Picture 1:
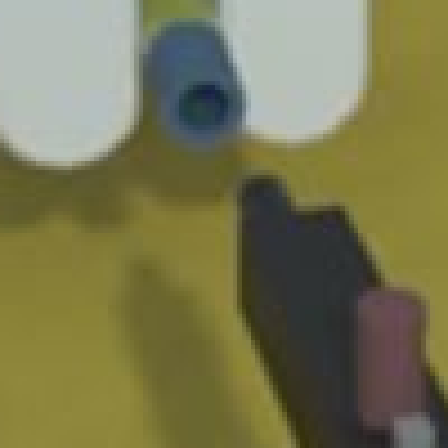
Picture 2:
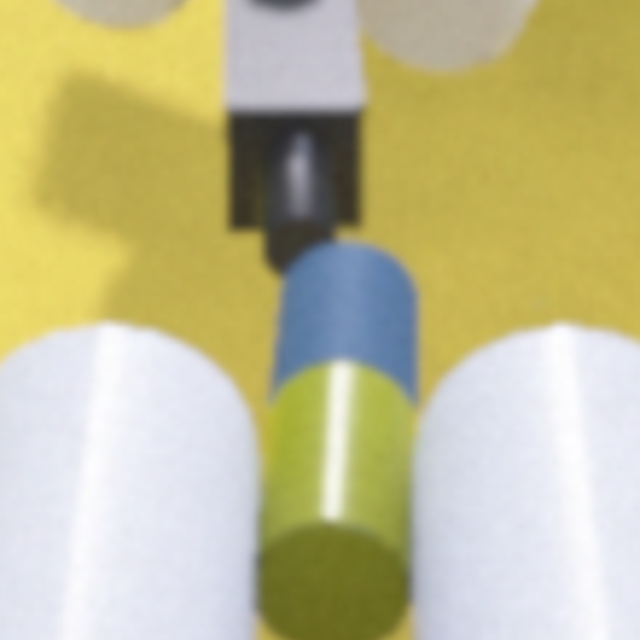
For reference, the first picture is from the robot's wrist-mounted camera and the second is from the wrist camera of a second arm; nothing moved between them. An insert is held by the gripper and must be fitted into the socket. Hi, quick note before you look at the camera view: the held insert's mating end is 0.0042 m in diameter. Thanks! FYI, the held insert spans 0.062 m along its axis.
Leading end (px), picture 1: [261, 195]
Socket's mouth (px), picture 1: [204, 107]
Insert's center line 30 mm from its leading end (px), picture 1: [358, 397]
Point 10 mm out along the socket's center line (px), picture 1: [220, 157]
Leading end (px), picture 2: [299, 250]
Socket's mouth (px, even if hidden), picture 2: [349, 304]
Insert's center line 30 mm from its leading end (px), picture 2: [288, 32]
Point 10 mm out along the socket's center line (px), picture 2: [355, 207]
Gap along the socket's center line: 10.8 mm
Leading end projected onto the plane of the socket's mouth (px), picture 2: [289, 357]
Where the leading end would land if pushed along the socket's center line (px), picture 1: [241, 140]

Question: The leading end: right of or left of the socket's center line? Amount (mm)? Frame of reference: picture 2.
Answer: Left, 2.9 mm

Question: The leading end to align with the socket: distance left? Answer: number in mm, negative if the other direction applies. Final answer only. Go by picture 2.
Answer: -2.9

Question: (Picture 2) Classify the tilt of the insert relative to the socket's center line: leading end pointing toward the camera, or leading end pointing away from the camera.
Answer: Toward

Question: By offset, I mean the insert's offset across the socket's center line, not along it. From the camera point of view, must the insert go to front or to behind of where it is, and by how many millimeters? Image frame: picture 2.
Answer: To front, 3.4 mm

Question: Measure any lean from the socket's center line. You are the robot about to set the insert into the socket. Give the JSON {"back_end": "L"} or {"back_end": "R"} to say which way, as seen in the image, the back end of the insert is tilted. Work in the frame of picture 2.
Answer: {"back_end": "L"}

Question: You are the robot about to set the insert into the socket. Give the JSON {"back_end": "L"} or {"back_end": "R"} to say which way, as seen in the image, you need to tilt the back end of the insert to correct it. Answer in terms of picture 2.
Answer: {"back_end": "R"}

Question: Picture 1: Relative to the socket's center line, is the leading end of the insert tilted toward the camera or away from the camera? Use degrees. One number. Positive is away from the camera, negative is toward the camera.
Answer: -4

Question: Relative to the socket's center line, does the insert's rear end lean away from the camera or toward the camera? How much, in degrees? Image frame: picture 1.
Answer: Away, 4°
